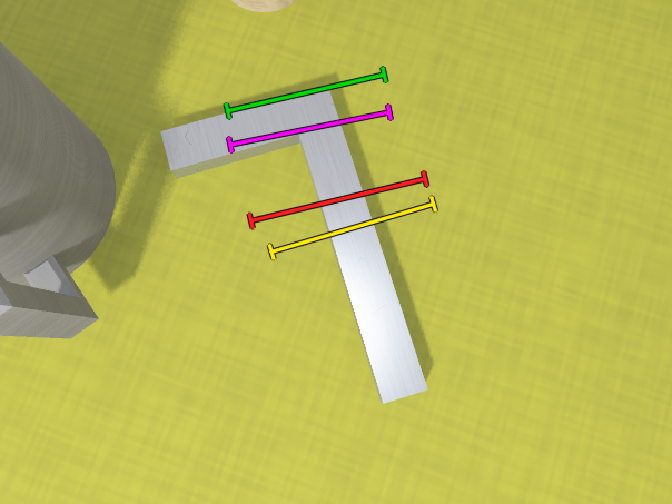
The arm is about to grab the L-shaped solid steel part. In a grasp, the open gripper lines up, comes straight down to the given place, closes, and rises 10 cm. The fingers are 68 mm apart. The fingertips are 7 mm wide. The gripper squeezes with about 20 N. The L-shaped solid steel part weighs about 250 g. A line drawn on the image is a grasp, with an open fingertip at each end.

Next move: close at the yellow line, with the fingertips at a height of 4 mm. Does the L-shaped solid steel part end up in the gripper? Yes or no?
Yes
